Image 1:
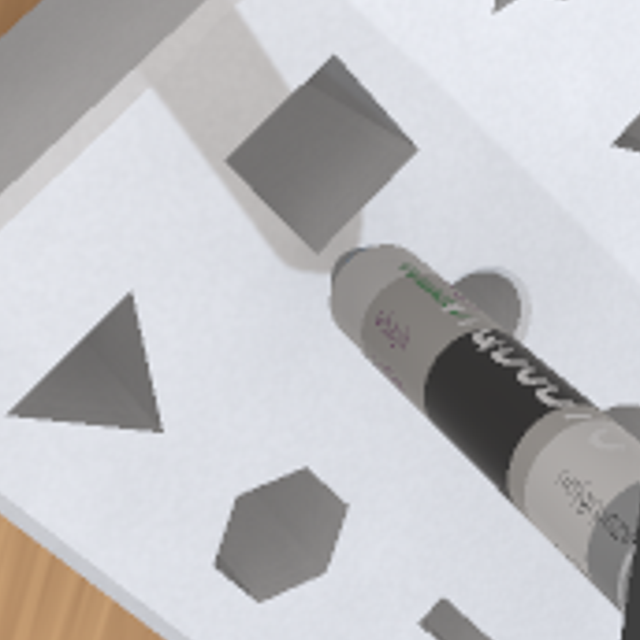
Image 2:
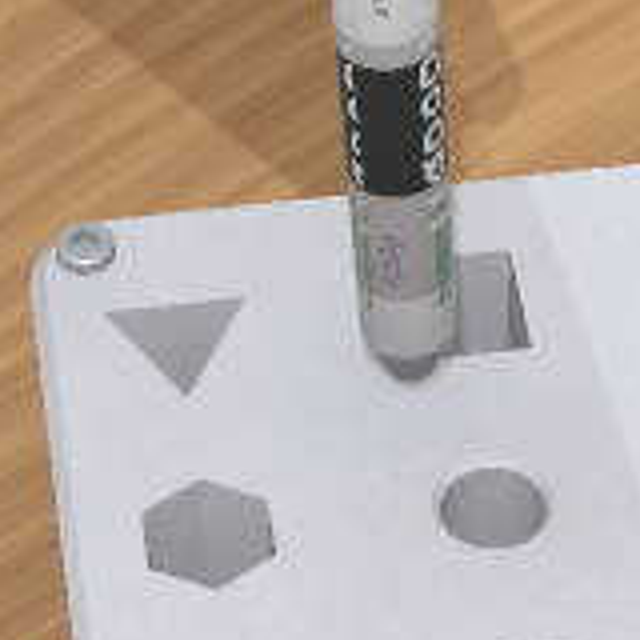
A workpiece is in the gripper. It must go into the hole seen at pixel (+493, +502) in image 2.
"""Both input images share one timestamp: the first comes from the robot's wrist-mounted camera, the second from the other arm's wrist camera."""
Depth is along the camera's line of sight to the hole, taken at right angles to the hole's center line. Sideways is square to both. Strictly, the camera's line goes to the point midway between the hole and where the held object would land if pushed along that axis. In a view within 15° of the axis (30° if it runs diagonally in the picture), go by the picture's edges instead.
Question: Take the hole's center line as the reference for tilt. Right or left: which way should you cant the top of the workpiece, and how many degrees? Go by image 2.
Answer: Right, 3 degrees
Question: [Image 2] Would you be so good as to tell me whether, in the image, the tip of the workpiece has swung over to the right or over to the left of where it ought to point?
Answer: It has swung 3° over to the right.
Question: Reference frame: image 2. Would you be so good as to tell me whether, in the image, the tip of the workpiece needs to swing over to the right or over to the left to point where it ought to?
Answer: It needs to swing 3° over to the left.
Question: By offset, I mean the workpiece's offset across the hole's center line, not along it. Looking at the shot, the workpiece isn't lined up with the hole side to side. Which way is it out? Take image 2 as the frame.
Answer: Left
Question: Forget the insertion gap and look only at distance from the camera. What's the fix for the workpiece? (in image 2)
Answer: Move it toward the camera.
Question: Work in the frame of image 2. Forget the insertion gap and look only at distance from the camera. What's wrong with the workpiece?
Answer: Too far from the camera.
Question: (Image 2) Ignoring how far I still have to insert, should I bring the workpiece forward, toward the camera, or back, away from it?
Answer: I should bring it forward.
